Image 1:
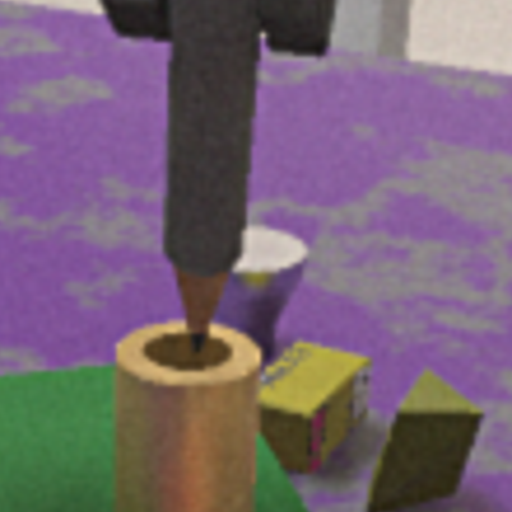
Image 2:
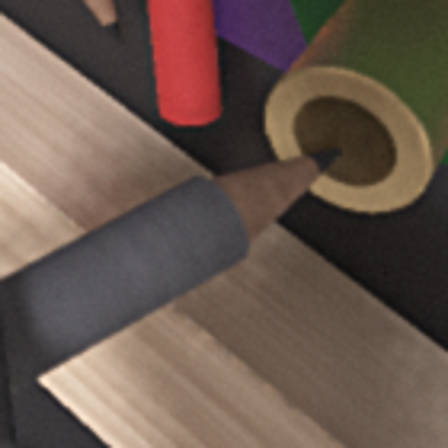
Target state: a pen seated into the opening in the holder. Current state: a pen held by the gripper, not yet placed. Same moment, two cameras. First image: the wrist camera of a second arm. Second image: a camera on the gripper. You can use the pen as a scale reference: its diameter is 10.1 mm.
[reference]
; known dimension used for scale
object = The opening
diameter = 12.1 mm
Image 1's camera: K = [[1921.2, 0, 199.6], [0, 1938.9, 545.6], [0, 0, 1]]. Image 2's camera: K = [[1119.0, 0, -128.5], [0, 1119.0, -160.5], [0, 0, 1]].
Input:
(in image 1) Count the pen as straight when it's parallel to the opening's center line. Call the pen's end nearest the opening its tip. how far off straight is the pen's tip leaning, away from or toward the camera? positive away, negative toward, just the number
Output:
+23°
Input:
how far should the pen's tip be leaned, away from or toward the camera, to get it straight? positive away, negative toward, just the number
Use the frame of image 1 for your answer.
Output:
-23°
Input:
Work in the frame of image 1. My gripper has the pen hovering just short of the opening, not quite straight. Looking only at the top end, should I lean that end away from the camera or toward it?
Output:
Away from the camera.
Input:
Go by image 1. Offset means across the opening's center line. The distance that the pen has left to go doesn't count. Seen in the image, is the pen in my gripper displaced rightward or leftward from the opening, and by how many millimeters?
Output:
Rightward, 1 mm
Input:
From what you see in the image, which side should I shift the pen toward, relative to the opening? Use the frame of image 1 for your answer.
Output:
The left
